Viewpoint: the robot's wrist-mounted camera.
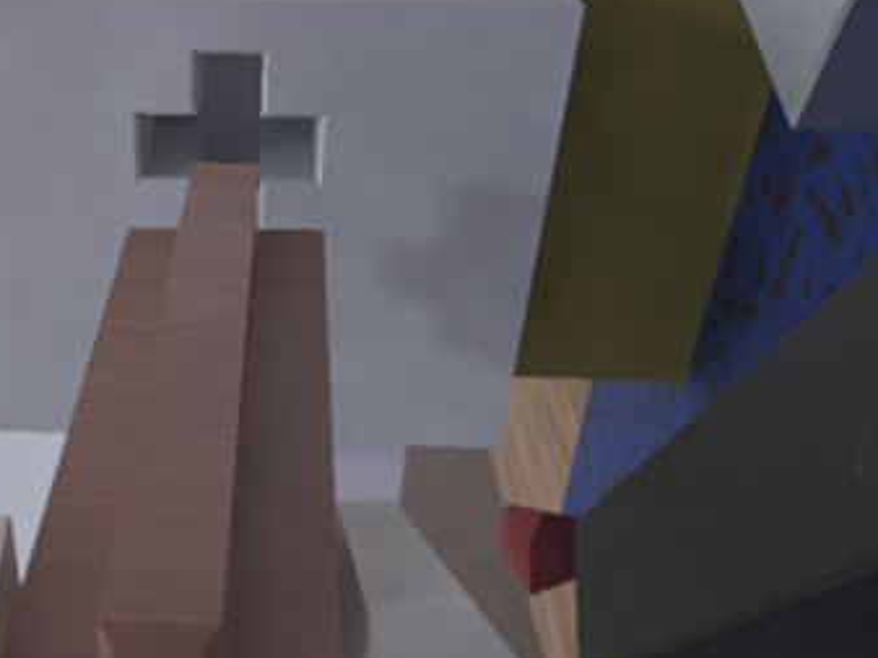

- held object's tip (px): (226, 255)
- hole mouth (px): (228, 149)
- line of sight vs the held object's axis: 24°
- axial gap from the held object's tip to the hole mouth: 25.8 mm
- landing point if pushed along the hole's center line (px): (233, 187)
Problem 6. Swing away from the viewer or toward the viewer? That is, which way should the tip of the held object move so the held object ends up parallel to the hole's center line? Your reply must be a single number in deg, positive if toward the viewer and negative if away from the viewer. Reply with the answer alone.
0
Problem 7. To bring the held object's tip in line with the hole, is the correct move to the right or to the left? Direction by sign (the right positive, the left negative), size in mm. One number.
-1.4
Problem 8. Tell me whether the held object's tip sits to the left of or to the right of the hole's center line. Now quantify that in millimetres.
right, 1.4 mm
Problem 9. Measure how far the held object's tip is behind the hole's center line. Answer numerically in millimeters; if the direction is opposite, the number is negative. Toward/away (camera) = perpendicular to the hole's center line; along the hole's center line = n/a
5.9
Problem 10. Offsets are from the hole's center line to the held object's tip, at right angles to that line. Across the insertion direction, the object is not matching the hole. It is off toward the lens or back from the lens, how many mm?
Back from the lens, 5.9 mm.
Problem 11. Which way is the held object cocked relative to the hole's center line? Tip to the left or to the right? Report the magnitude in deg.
right, 1°
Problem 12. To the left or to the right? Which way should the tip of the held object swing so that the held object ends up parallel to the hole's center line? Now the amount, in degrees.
left, 1°
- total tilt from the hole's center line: 1°
